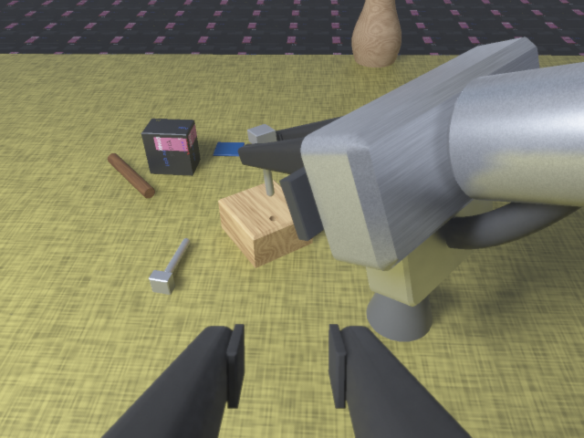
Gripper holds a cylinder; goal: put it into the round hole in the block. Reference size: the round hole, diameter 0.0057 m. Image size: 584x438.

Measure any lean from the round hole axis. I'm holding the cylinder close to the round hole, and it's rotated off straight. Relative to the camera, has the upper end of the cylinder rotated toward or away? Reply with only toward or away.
away

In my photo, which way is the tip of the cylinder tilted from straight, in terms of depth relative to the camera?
Toward the camera

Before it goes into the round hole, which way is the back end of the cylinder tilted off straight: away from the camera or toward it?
The back end is tilted 5° away from the camera.

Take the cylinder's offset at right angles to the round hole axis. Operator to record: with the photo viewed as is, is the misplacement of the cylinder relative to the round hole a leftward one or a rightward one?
Leftward

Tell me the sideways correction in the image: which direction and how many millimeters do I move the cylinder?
Right, 1.1 mm

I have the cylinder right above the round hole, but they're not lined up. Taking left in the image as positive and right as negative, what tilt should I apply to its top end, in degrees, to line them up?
-5°

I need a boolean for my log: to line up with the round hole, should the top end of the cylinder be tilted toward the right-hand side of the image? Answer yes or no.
yes
